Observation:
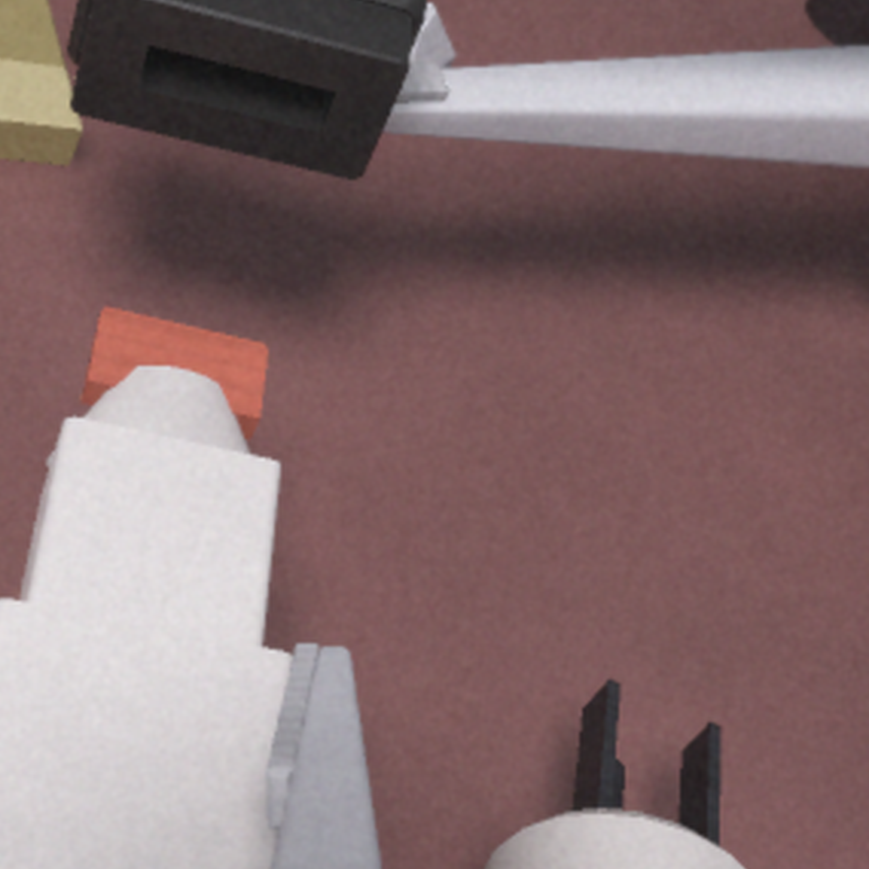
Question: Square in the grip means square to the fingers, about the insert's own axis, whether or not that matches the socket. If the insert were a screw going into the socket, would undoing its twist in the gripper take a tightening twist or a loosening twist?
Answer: It would take a loosening twist of 20 degrees.
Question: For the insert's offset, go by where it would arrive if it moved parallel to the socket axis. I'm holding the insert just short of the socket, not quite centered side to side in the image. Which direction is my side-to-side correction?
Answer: Rightward.
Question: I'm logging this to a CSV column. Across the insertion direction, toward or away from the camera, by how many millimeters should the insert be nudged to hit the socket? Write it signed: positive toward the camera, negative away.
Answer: 15
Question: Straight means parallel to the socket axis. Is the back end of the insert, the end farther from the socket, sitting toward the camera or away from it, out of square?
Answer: Toward the camera
